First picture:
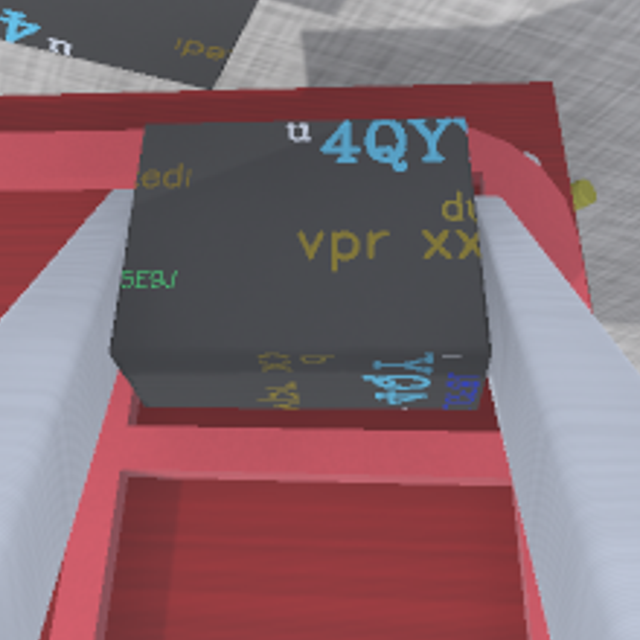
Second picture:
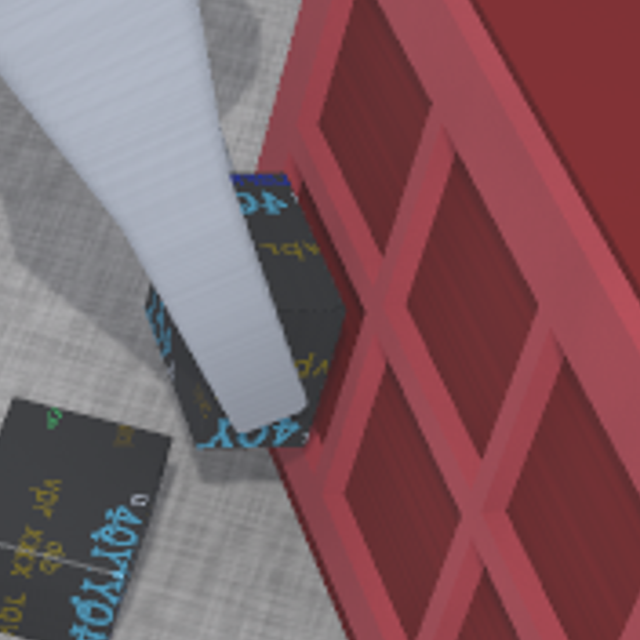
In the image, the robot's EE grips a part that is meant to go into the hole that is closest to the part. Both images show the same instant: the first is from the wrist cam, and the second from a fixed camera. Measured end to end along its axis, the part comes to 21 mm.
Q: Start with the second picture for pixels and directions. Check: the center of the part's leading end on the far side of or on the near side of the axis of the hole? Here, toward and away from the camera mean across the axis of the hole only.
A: Near side

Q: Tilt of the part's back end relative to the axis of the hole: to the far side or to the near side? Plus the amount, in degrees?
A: Far side, 1.0 degrees

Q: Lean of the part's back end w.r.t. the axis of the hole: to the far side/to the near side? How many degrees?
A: Far side, 1.0 degrees

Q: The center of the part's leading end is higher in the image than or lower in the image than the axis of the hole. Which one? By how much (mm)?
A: Higher, 1 mm

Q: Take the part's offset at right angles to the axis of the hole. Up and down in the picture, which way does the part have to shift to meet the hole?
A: Down

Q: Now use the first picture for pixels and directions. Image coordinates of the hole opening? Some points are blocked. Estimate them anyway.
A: (317, 289)

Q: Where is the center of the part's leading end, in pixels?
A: (311, 294)

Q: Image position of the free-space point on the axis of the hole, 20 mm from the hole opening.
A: (304, 223)

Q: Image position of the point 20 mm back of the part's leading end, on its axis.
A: (300, 228)

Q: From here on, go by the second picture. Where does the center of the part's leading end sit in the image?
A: (296, 308)

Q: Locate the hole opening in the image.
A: (301, 311)

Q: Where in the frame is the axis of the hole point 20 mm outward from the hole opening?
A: (197, 315)

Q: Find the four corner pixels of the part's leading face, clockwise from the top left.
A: (286, 175), (346, 310), (306, 443), (250, 306)

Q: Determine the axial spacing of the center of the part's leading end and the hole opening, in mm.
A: 2 mm

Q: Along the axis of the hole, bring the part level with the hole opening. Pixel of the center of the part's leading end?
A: (304, 308)

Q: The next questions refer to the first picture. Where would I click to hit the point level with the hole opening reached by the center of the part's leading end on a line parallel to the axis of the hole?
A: (312, 299)

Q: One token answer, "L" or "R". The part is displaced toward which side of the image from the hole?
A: L

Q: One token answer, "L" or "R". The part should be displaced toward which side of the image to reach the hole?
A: R
